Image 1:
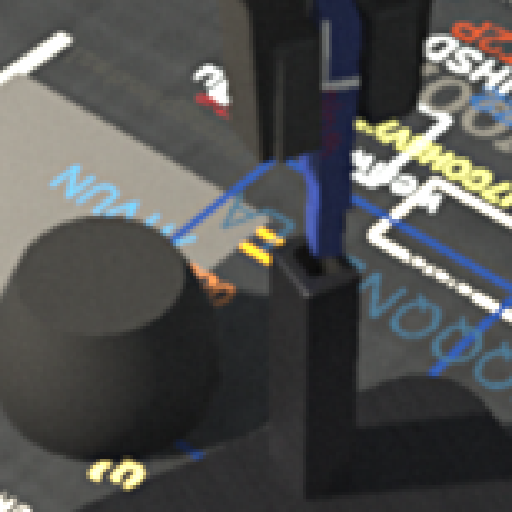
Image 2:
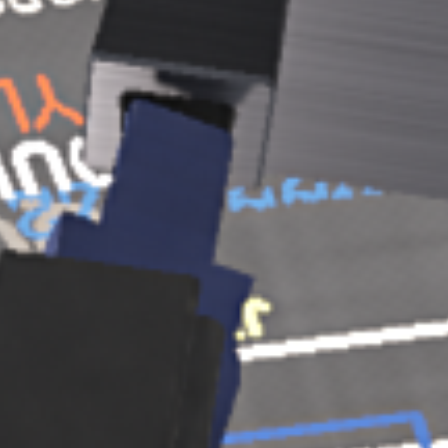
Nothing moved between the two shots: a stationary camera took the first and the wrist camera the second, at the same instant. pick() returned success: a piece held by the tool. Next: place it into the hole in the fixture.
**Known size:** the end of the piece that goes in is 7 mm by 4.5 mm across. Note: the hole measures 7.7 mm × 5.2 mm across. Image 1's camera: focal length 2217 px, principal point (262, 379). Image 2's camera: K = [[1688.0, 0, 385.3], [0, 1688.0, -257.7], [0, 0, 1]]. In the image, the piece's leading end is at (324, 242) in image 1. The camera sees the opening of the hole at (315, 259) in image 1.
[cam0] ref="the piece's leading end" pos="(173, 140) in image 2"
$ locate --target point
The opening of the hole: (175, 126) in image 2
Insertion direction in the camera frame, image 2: [0.03, -0.46, 0.89]
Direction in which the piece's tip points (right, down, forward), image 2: [0.03, -0.46, 0.89]

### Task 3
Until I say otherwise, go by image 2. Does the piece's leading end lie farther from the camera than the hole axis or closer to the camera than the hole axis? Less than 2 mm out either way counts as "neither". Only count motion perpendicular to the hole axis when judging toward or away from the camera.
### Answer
neither
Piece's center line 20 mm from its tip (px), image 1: (327, 141)
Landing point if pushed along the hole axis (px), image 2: (179, 109)

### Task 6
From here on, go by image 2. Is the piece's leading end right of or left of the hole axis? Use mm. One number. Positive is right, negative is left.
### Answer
0.0
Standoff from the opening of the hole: 2.9 mm

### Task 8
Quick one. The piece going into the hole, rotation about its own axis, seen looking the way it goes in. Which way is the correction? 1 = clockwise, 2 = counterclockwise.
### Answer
2
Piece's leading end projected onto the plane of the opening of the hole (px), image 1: (324, 256)
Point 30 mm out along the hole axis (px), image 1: (318, 106)
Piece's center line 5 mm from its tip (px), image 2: (161, 195)
